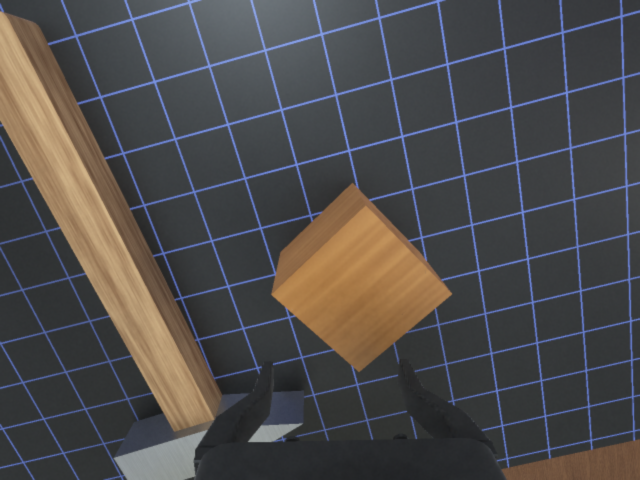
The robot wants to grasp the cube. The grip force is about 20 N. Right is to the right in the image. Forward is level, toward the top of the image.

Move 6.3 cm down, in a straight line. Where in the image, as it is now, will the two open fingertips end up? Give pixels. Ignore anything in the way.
(282, 309) and (376, 308)

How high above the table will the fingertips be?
-0.1 cm

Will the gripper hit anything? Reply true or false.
true

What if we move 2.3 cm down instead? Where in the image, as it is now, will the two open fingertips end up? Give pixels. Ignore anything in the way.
(277, 346) and (388, 344)

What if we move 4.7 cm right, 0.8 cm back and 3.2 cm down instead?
(366, 348) and (471, 346)

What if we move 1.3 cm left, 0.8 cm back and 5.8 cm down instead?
(261, 325) and (356, 324)
